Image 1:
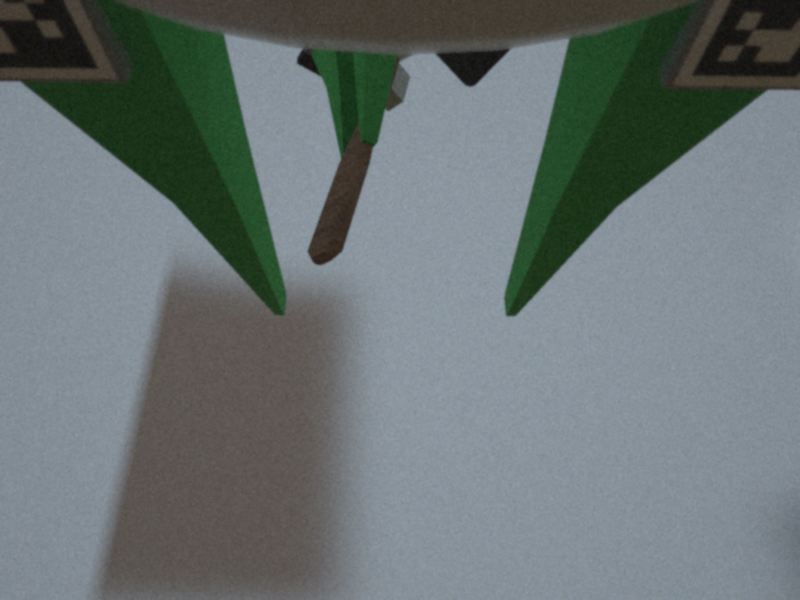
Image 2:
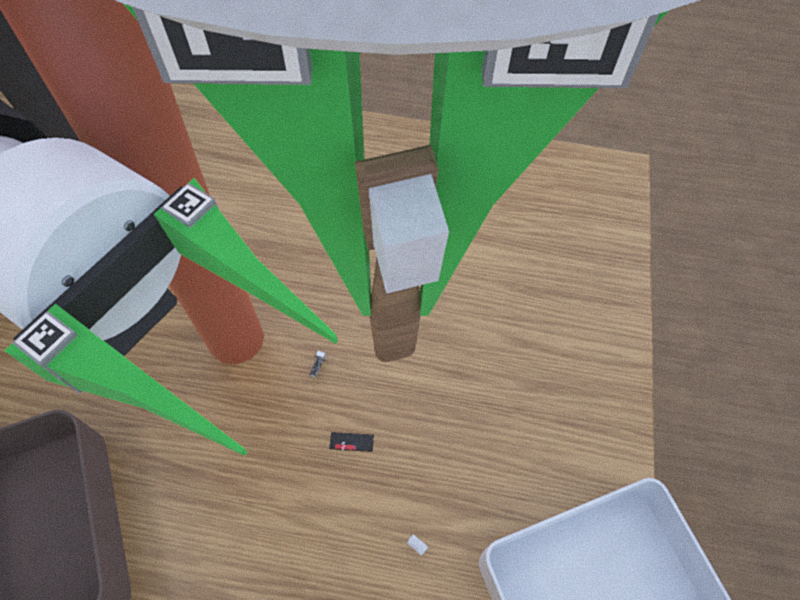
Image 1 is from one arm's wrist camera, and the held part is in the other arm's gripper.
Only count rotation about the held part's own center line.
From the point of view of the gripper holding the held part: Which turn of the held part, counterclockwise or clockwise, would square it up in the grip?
clockwise
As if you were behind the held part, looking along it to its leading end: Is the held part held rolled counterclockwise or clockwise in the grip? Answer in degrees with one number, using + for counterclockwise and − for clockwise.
15
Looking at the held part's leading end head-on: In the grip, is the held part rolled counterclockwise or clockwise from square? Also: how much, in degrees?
15 deg clockwise
